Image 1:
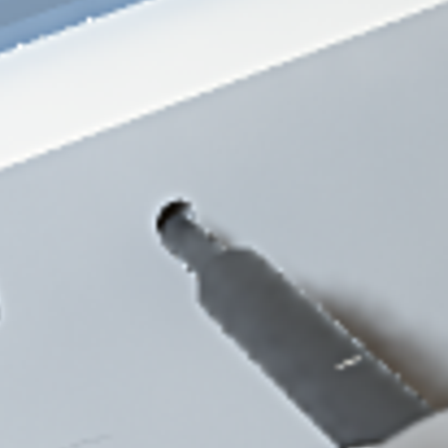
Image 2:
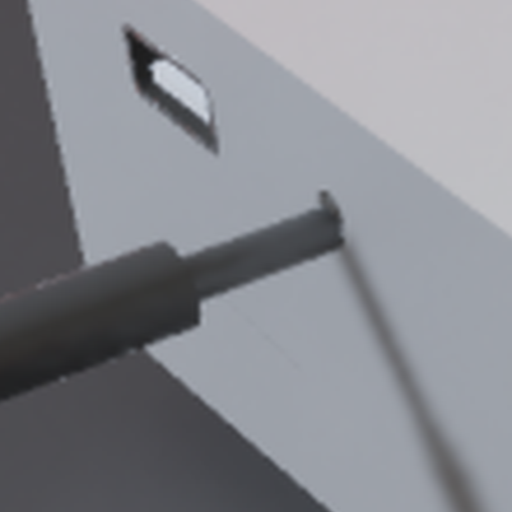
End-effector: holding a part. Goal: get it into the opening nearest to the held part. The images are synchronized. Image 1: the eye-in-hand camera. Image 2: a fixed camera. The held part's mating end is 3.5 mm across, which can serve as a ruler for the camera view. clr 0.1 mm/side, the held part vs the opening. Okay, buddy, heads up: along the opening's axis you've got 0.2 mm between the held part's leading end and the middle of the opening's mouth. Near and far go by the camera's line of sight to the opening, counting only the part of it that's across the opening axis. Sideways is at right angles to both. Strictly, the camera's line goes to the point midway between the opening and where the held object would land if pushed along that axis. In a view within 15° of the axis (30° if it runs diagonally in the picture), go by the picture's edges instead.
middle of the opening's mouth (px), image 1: (176,220)
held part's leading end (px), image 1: (178,231)
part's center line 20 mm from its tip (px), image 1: (272,321)
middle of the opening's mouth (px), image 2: (331,214)
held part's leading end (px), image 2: (331,227)
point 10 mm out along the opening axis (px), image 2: (206,262)
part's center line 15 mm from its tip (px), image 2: (141,298)
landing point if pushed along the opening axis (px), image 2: (333,226)
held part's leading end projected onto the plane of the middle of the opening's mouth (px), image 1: (177,231)

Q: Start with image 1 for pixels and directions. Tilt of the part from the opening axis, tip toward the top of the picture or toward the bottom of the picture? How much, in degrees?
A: 0 degrees

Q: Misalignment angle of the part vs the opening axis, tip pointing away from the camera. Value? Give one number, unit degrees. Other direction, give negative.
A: 1

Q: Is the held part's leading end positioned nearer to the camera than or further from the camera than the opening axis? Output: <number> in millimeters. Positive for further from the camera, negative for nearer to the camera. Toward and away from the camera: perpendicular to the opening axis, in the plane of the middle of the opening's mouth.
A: 1

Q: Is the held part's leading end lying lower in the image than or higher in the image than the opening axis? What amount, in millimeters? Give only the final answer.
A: 1 mm lower

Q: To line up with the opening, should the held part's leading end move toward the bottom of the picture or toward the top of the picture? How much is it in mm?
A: 1 mm up
